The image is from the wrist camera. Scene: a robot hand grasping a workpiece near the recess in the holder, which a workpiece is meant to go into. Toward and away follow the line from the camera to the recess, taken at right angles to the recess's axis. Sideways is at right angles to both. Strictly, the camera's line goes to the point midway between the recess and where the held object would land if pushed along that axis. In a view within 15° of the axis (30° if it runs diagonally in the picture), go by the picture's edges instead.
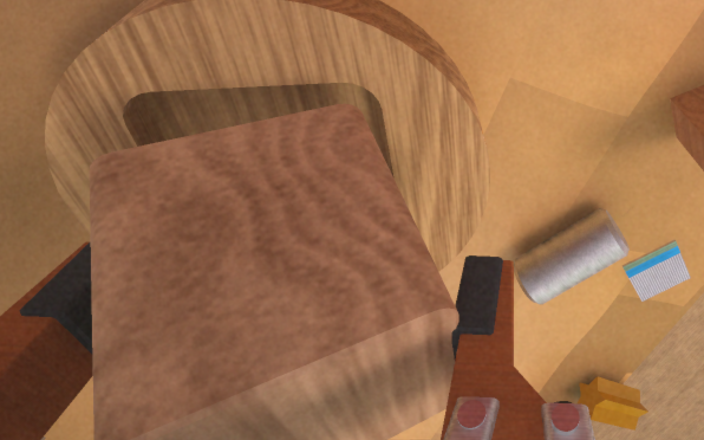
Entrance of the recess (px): [283, 182]
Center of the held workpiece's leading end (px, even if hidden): [268, 200]
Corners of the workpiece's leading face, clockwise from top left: [85, 158], [356, 100], [380, 226], [191, 289]
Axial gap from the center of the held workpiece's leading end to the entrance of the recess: 15.5 mm
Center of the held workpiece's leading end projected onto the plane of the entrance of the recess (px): [279, 165]
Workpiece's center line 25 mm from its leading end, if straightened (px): [245, 273]

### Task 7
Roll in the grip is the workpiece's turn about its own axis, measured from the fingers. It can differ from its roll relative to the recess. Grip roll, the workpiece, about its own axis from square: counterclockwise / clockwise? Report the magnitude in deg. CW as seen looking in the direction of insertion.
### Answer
Clockwise, 7°

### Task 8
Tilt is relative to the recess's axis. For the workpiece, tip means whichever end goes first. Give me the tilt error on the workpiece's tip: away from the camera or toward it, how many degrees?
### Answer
Toward the camera, 3°

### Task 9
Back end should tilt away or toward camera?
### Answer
toward

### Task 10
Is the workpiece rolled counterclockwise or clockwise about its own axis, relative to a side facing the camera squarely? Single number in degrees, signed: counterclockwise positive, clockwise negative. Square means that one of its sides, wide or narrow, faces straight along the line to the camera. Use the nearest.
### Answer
5

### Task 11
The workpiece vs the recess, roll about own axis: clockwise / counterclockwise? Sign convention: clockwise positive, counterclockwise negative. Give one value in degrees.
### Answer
1

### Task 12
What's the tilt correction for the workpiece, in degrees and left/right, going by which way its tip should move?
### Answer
21° right

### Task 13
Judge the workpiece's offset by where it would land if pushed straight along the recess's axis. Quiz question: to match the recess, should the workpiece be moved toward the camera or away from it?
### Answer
Away from it

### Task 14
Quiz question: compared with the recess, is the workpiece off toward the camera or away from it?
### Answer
Toward it

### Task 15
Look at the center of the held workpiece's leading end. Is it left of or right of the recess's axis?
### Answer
Left
